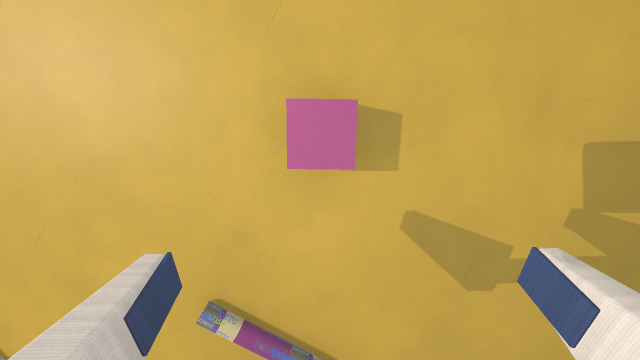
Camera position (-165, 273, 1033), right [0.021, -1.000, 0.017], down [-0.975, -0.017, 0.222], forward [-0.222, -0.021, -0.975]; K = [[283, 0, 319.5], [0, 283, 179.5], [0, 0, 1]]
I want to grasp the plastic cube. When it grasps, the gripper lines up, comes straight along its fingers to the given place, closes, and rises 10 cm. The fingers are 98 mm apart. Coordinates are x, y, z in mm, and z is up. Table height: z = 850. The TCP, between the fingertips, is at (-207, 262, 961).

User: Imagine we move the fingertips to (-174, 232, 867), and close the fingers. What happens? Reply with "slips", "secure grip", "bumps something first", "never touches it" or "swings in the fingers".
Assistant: bumps something first

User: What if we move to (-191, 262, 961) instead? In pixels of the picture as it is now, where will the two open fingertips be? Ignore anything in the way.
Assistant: (172, 215) and (534, 211)

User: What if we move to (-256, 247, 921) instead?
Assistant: (261, 319) and (474, 315)

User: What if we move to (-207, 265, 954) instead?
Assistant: (177, 256) and (495, 252)
